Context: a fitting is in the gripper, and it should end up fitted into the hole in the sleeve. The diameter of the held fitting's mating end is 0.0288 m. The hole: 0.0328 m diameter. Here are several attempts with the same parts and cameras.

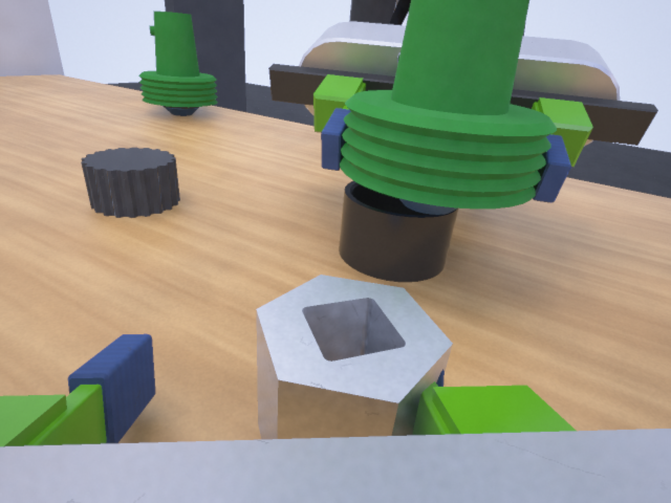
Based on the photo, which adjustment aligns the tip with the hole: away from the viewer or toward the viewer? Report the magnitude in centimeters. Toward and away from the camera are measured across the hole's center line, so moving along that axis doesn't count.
Away, 0.61 cm

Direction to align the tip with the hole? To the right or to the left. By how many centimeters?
Left, 0.89 cm

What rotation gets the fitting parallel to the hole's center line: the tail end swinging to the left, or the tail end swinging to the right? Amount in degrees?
0.0°

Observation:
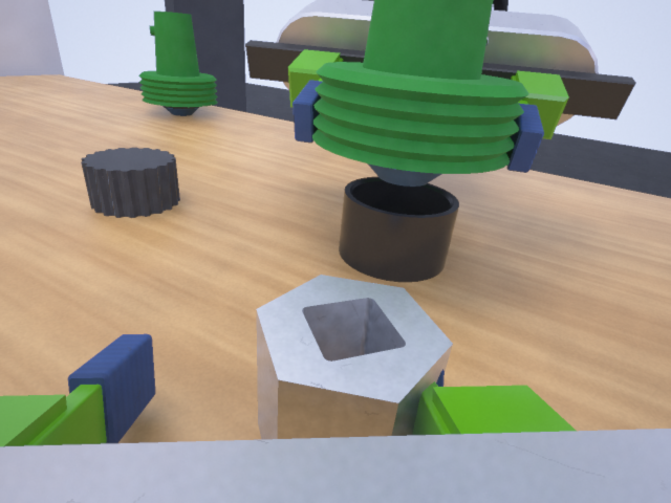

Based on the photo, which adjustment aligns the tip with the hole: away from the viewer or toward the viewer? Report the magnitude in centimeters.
Away, 0.59 cm

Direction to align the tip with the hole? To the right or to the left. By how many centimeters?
Right, 0.03 cm

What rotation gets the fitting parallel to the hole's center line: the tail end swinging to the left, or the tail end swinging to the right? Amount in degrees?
0.0°

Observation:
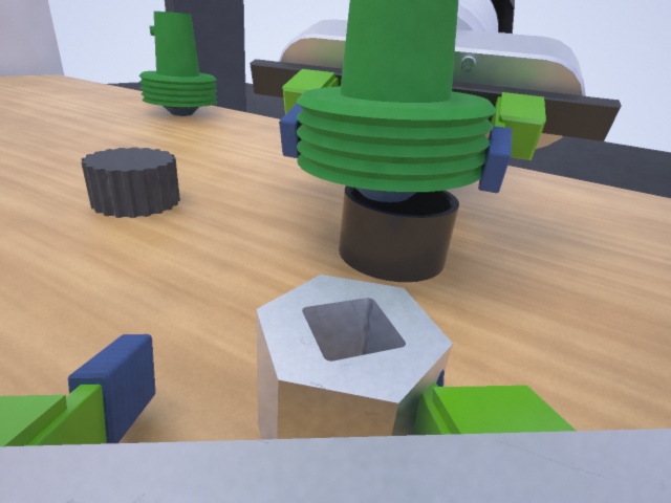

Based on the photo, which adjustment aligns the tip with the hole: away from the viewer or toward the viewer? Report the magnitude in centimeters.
Away, 0.28 cm

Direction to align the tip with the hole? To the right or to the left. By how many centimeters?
Right, 0.51 cm

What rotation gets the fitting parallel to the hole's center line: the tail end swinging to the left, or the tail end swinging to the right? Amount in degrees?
Right, 3.0°

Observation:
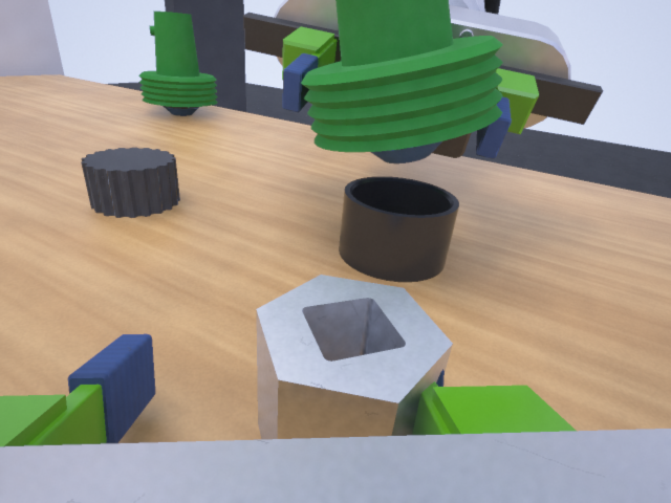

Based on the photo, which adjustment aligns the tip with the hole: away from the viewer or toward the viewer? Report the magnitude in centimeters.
Toward, 0.37 cm

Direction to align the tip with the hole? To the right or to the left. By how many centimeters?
Right, 0.03 cm

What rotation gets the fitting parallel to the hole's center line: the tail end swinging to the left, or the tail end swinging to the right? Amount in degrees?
Right, 14.9°

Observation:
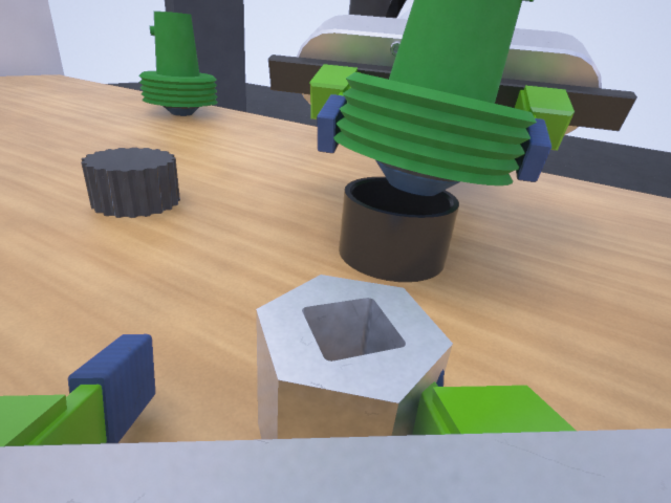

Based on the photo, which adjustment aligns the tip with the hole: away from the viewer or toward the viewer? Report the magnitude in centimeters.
Toward, 0.13 cm

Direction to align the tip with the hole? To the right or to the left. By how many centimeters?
Left, 0.32 cm

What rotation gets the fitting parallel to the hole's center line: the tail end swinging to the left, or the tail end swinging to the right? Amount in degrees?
Left, 6.2°

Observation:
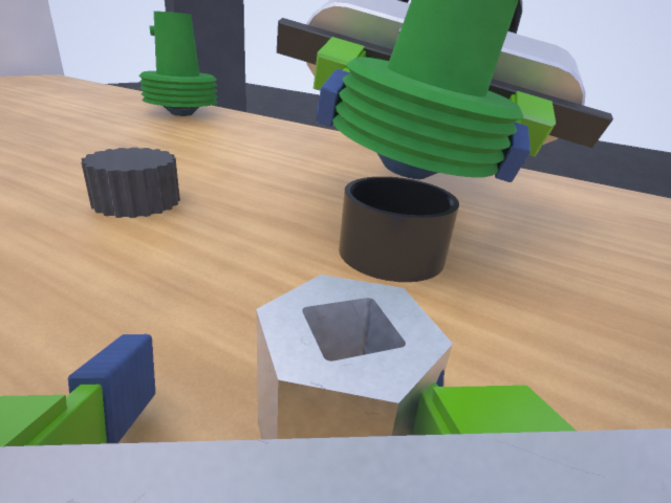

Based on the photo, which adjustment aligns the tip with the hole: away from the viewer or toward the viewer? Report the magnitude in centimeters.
Toward, 1.24 cm

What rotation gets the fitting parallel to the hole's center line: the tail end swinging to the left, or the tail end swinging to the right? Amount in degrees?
Left, 9.5°
